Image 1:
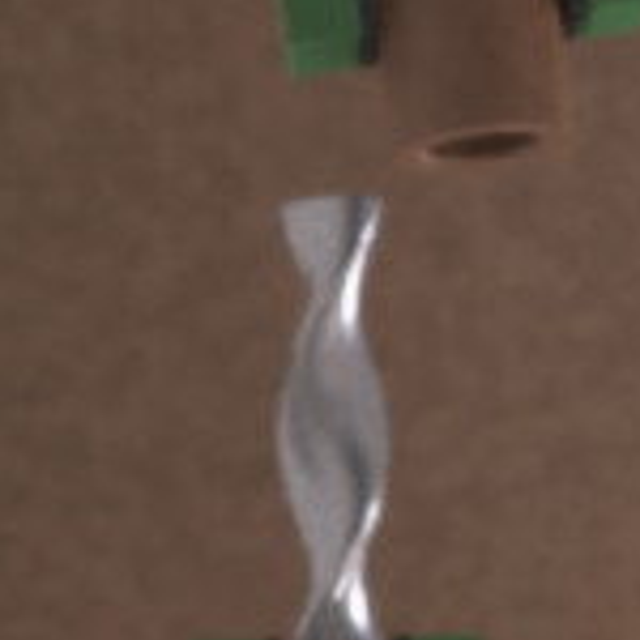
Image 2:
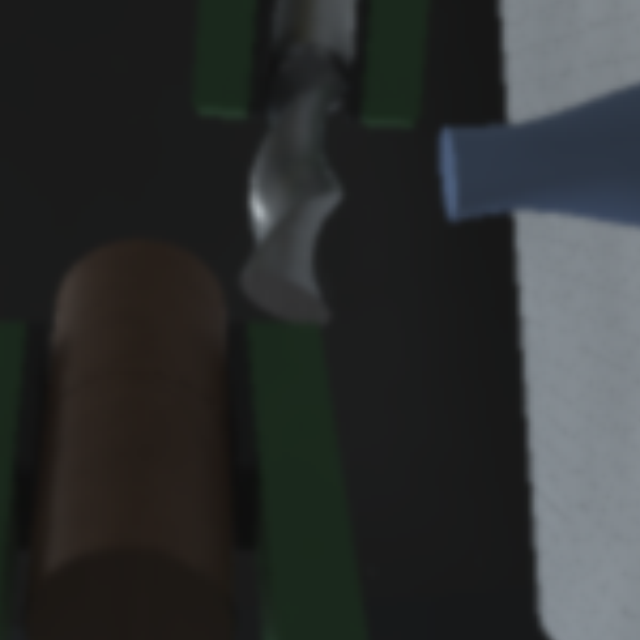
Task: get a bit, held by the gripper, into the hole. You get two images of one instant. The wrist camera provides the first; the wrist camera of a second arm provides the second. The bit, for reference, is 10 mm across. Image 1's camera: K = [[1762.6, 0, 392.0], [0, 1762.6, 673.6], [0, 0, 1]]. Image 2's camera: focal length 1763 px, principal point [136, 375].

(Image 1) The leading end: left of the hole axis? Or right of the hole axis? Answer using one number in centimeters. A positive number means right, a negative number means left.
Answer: -1.43

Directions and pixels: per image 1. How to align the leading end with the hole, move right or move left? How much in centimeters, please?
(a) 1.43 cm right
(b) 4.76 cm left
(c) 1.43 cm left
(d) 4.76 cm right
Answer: a

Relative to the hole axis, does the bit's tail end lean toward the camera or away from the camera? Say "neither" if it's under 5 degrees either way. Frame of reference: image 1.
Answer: neither

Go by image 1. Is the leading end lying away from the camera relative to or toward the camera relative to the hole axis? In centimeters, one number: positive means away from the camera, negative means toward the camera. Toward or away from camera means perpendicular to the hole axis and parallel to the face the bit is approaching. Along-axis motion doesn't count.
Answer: -0.06

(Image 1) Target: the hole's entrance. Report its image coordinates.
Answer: [481, 149]

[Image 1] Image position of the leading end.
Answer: [329, 204]

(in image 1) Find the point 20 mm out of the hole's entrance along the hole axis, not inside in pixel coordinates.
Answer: [507, 369]

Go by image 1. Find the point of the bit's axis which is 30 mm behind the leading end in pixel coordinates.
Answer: [335, 534]

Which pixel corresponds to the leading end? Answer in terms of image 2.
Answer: [285, 299]

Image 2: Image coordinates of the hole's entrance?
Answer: [141, 311]

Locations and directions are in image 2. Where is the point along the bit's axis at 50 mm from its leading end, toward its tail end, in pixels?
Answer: [309, 69]

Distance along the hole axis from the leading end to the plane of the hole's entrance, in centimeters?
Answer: 0.33 cm

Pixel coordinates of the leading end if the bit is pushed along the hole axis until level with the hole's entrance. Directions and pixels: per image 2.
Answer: [287, 317]

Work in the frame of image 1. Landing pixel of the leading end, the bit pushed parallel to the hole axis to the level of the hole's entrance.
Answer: [325, 168]

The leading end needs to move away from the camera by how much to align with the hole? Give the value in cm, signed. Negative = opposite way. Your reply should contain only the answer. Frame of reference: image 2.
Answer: -0.11

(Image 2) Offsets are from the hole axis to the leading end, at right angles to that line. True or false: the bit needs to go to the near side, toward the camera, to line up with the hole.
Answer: True
